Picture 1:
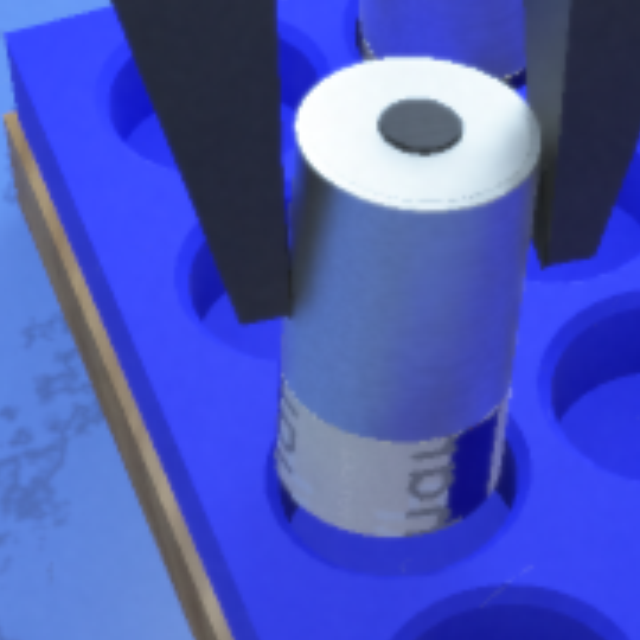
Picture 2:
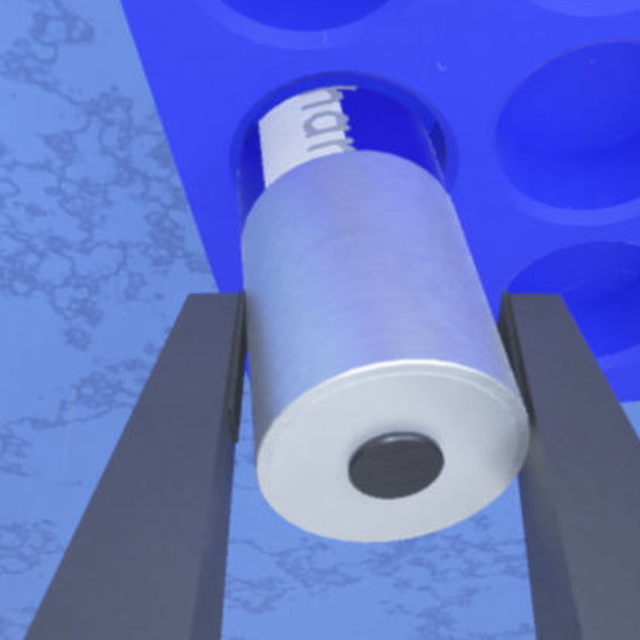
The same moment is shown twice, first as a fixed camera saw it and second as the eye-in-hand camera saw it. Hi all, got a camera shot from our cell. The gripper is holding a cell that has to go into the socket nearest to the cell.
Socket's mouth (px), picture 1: [398, 470]
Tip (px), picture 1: [387, 457]
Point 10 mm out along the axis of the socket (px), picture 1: [396, 427]
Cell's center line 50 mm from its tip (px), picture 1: [413, 193]
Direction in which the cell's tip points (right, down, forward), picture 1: [-0.14, 0.79, 0.60]
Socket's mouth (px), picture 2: [344, 167]
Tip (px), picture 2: [336, 172]
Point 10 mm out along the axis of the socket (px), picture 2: [344, 206]
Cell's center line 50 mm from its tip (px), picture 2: [381, 393]
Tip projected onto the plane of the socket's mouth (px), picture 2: [336, 162]
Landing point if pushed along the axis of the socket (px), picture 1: [388, 467]
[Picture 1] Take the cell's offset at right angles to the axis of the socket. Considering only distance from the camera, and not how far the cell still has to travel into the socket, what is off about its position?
It is too far from the camera
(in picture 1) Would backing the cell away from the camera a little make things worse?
Yes
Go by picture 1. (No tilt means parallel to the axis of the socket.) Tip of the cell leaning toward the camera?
Yes
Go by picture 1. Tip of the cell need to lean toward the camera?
No
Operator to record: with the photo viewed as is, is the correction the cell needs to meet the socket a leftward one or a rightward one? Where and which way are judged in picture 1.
Rightward
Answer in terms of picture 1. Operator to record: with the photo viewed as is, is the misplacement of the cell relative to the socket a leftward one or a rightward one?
Leftward
